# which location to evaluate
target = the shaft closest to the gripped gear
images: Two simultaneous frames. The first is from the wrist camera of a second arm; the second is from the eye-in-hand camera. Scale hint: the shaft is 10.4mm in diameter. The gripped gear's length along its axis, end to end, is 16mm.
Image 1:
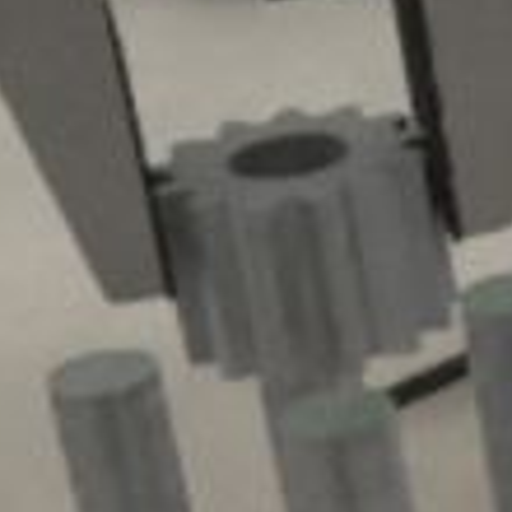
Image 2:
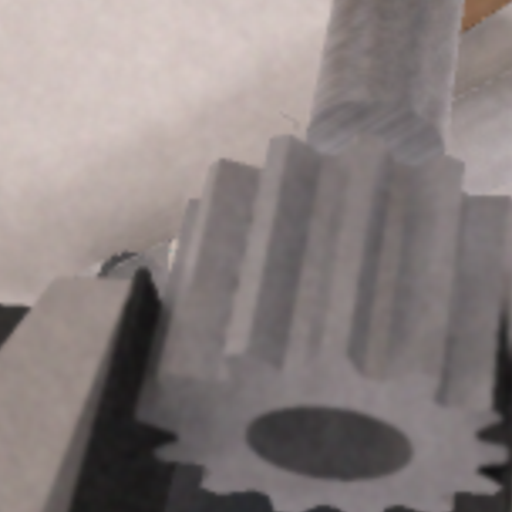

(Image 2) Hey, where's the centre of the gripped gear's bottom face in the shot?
[362, 238]
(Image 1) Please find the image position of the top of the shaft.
[336, 411]
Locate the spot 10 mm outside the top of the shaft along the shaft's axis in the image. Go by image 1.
[316, 310]
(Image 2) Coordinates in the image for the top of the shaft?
[375, 145]
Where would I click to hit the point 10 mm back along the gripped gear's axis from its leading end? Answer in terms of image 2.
[343, 361]
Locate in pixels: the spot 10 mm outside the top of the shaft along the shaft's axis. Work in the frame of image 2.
[357, 255]
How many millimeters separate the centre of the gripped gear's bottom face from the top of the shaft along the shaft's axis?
9 mm
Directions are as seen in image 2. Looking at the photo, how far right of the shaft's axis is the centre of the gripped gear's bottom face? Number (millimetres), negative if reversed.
0
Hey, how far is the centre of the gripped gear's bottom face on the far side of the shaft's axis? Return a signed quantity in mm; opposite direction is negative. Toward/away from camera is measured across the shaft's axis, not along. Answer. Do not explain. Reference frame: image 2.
0
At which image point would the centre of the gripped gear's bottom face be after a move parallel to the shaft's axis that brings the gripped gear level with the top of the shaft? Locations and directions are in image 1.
[338, 410]
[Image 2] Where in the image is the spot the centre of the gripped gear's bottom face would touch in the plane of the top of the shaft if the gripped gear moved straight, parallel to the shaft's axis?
[377, 144]
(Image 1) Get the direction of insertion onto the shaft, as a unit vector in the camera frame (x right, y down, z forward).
[0.08, 0.88, 0.47]
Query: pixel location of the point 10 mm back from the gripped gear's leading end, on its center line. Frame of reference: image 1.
[301, 221]
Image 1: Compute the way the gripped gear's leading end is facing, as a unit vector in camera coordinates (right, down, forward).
[0.07, 0.87, 0.48]
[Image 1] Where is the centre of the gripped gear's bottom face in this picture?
[321, 325]
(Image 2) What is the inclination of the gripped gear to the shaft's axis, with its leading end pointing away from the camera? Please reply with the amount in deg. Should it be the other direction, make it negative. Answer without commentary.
-0.4
